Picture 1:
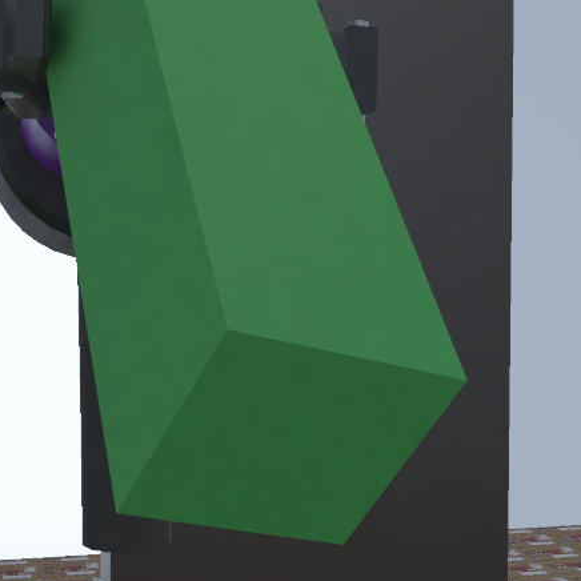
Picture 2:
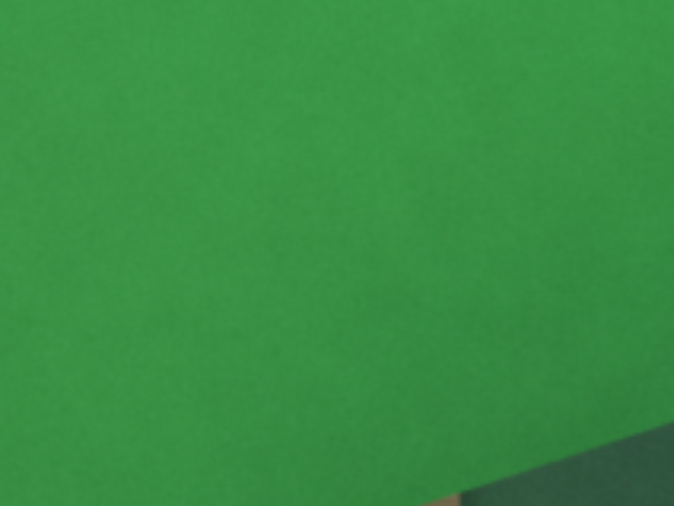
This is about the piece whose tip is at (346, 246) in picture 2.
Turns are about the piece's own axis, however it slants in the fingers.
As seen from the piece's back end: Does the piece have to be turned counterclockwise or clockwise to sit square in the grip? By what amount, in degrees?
17° clockwise
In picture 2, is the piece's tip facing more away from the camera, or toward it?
Away
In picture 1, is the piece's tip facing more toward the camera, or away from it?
Toward
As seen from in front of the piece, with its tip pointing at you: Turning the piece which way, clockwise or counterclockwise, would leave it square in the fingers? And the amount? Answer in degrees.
17° counterclockwise
